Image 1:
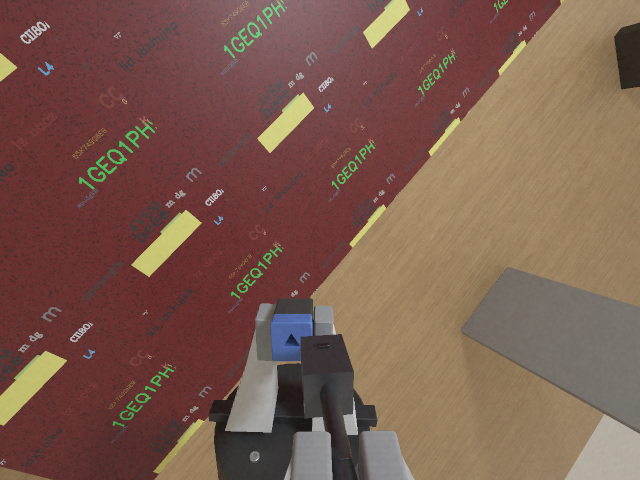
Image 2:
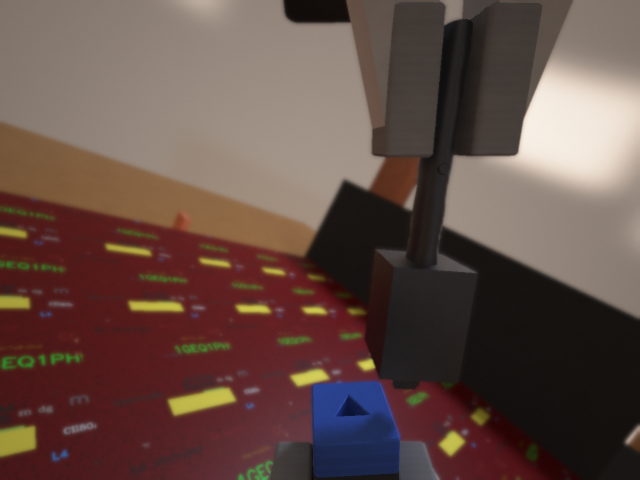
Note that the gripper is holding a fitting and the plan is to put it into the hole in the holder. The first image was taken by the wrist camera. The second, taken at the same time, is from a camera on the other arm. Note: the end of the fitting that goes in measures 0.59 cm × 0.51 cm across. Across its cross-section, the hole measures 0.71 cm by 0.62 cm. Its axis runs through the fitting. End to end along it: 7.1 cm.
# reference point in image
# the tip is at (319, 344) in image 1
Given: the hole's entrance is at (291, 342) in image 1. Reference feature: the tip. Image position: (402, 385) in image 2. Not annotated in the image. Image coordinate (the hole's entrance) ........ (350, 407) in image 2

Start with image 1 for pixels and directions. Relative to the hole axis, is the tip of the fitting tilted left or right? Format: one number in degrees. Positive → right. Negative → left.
-6

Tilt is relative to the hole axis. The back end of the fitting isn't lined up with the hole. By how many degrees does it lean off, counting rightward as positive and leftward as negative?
+6°

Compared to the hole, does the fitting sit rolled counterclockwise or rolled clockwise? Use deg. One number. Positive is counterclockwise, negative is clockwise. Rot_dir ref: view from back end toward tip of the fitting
0

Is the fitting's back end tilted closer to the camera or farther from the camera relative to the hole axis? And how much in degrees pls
Closer, 1 degree
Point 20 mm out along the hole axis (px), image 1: (286, 374)
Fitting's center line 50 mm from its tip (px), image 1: (340, 457)
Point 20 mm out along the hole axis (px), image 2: (350, 322)
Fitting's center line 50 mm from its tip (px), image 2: (436, 152)
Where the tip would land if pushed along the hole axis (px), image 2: (401, 400)
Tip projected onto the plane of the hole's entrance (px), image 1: (319, 339)

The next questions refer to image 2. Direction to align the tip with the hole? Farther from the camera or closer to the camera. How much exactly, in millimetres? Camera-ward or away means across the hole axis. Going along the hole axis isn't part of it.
Closer, 4.1 mm

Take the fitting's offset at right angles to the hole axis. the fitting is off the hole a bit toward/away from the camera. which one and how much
away, 4.1 mm
